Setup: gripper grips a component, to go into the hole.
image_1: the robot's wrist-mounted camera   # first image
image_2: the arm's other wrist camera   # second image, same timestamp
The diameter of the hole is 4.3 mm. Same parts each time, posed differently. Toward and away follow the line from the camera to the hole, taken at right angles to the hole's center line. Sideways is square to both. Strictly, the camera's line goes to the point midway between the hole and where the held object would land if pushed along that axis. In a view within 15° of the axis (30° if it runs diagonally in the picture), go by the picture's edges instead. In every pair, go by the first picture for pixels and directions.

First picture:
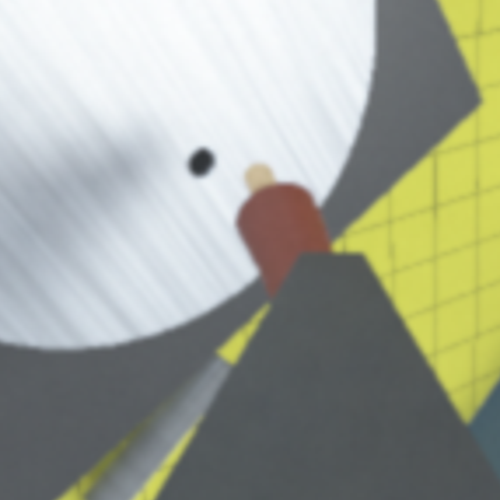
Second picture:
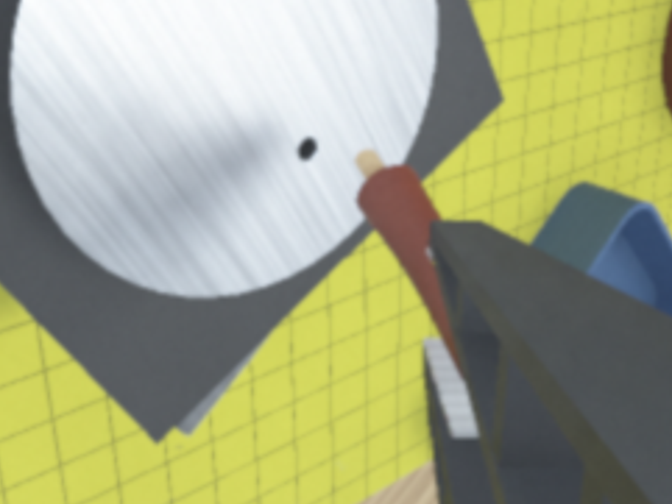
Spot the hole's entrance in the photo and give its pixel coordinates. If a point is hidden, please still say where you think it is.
(202, 162)

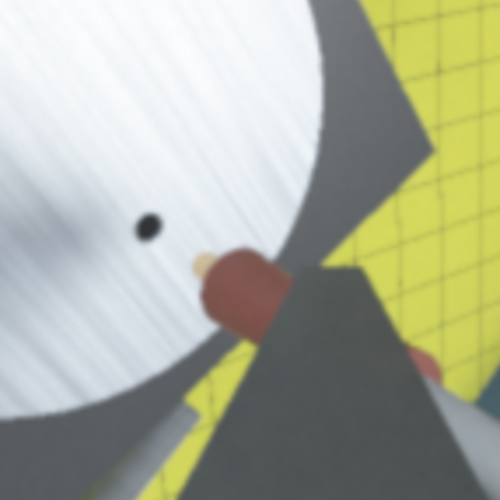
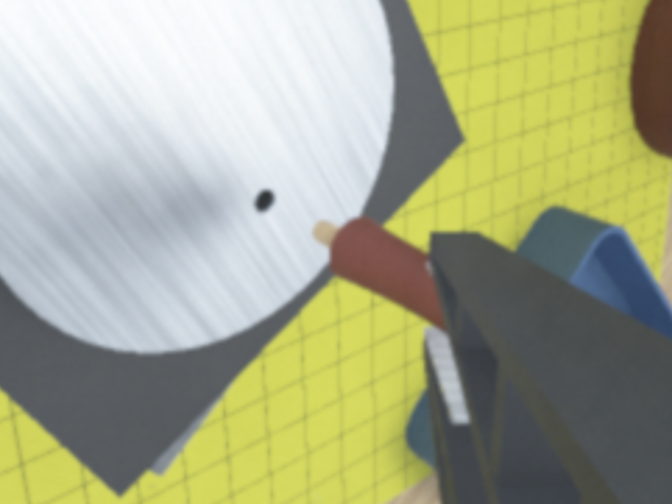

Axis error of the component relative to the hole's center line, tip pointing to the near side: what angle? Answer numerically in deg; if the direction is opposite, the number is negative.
0

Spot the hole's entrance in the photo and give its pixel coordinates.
(149, 227)
